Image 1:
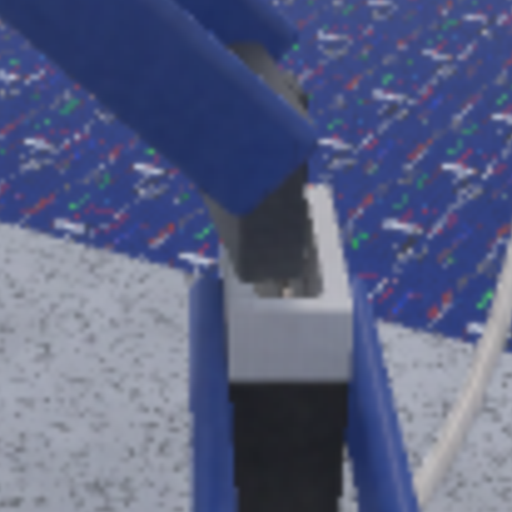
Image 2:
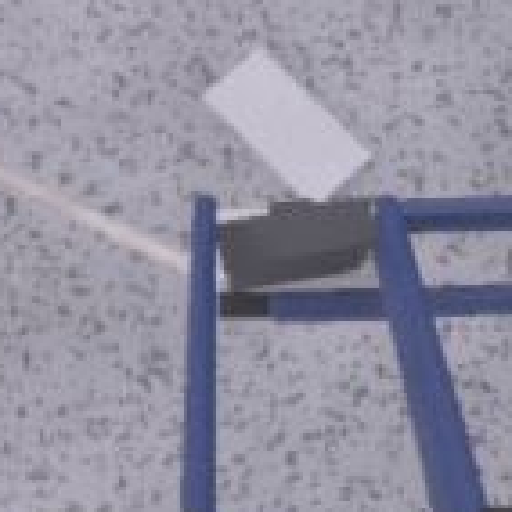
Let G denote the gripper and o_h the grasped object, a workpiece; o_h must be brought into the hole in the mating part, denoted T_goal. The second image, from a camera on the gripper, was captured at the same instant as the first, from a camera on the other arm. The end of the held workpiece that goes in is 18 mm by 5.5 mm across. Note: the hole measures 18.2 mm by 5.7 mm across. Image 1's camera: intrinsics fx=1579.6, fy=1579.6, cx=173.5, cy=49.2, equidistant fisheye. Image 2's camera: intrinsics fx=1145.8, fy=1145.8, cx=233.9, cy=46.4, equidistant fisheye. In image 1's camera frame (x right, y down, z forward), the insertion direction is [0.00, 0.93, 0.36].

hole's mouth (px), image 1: (283, 244)
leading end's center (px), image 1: (248, 233)
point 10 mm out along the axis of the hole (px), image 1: (286, 138)
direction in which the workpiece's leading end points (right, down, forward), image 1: [0.00, 0.94, 0.35]
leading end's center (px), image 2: (292, 263)
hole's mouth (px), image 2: (301, 243)
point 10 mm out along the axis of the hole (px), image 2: (306, 220)
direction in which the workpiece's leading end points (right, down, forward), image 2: [0.00, 0.45, 0.89]
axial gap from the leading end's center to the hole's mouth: 0 mm
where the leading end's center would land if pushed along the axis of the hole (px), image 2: (292, 263)
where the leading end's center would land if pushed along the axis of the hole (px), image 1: (248, 236)
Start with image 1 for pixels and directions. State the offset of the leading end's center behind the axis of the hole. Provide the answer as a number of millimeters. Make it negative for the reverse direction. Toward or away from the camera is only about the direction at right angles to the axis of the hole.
1
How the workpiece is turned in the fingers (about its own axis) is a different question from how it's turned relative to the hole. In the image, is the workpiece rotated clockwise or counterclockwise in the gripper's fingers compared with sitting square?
counterclockwise
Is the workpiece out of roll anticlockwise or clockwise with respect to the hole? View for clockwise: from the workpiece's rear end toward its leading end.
anticlockwise
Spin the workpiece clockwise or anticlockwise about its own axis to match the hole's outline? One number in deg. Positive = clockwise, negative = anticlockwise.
10
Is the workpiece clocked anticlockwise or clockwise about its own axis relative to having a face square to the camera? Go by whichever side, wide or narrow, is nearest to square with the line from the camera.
anticlockwise
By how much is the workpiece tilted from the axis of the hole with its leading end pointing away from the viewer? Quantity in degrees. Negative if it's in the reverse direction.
-1
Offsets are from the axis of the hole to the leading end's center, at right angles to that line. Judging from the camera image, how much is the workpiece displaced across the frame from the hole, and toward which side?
3 mm toward the left
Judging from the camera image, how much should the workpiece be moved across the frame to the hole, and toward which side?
3 mm toward the right
